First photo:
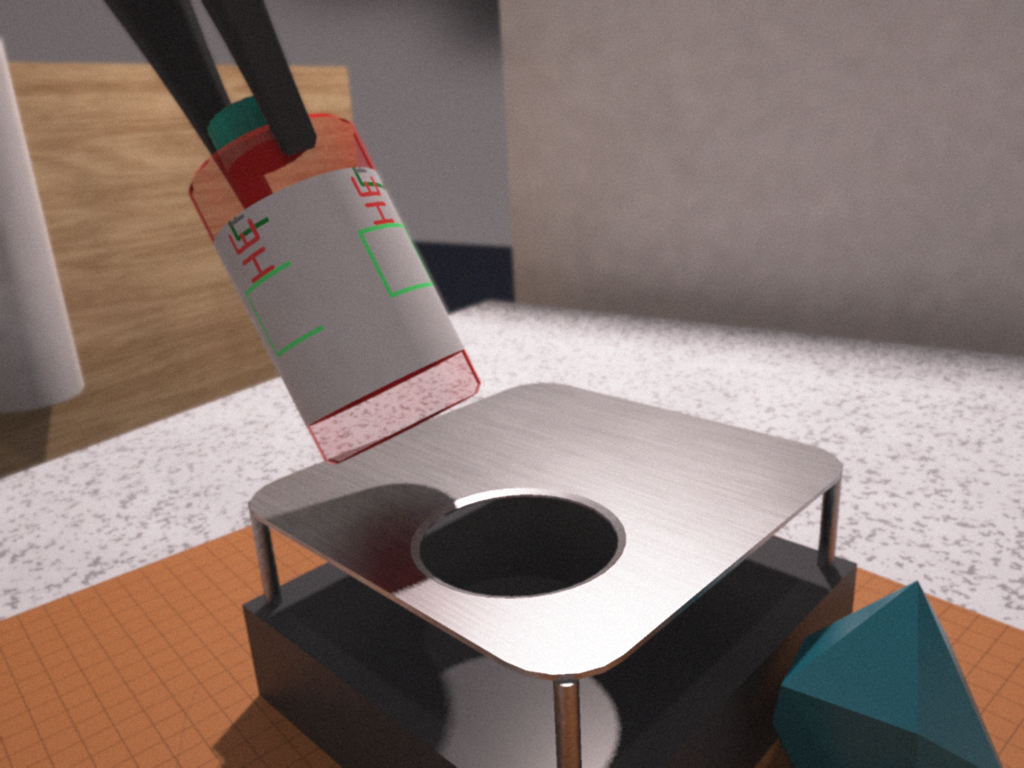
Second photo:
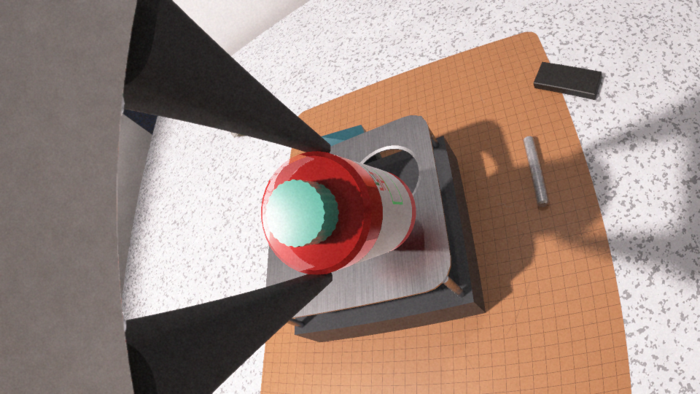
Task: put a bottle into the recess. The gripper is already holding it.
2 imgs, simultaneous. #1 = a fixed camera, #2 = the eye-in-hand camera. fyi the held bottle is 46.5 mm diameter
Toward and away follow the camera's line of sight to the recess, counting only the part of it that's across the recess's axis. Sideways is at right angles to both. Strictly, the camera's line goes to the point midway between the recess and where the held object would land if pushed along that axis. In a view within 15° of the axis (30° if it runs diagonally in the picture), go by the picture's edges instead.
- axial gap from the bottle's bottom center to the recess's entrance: 22 mm

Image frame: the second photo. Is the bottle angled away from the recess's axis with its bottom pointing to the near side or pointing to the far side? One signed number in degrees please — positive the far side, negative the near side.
27

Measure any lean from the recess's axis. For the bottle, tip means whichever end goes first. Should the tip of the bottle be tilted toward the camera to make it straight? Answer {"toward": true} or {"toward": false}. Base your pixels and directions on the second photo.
{"toward": true}
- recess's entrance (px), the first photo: (518, 536)
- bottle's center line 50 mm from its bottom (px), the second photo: (341, 212)

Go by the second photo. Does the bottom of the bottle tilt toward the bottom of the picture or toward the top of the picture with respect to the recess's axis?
up

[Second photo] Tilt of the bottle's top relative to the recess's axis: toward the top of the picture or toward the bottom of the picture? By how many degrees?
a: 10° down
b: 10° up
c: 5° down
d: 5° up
a
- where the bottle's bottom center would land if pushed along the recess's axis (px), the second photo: (392, 227)

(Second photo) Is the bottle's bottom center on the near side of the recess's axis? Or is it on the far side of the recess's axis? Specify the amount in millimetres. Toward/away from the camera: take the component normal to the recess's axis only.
near side, 32 mm

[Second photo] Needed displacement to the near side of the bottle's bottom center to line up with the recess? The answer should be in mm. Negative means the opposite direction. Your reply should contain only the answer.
-32
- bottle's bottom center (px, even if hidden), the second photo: (375, 212)
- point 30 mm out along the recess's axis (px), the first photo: (511, 424)
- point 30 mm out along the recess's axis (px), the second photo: (360, 155)
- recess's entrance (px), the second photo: (383, 180)
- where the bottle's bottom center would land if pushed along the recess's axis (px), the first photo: (414, 500)
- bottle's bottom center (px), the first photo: (407, 428)
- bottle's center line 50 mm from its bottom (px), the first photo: (322, 260)

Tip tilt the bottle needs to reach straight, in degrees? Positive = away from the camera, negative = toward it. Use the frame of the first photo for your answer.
+19°
